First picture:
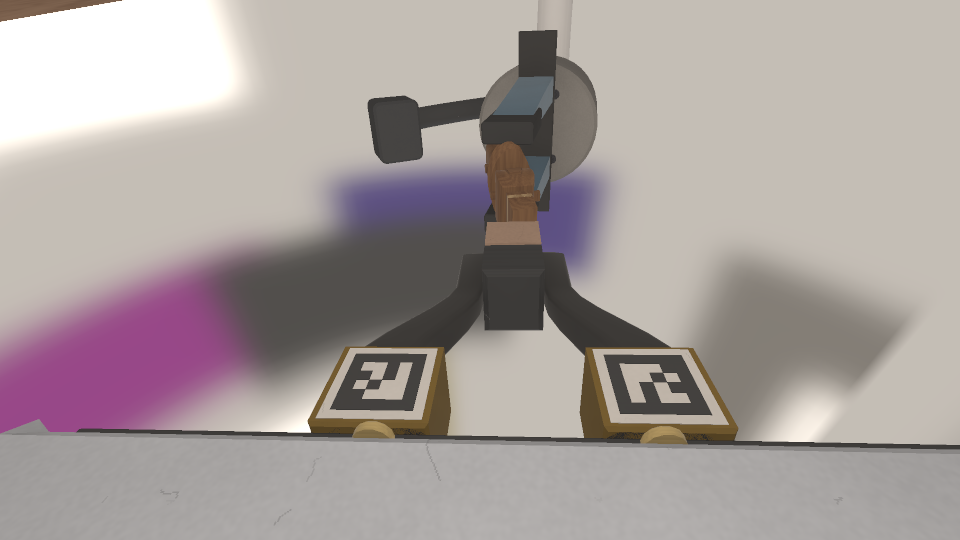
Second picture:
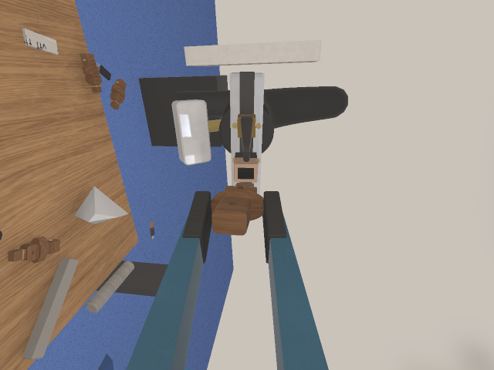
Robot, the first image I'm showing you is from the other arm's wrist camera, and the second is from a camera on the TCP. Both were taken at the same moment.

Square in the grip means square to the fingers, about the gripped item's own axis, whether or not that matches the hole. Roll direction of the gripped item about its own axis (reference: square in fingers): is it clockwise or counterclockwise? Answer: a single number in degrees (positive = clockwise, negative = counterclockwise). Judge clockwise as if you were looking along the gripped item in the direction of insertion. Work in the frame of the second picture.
0.6
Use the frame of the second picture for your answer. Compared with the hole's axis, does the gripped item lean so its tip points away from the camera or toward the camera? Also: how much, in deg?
9.4° away
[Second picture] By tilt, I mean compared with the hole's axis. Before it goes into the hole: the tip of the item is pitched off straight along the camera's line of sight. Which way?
Away from the lens
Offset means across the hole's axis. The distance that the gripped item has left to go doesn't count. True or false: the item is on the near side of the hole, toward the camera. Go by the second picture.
False
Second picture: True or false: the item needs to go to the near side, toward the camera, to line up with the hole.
True
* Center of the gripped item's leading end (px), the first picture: [524, 224]
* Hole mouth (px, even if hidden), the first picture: [512, 248]
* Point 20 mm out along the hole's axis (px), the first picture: [512, 220]
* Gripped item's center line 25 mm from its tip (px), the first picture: [511, 188]
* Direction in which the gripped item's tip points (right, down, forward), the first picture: [0.11, 0.60, -0.79]
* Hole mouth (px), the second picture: [245, 173]
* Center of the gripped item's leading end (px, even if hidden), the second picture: [245, 188]
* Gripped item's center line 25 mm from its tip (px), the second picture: [239, 202]
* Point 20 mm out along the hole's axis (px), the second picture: [245, 186]
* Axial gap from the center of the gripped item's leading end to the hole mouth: 16.0 mm
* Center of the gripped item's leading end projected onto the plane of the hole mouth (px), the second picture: [245, 178]
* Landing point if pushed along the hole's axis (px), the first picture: [526, 247]
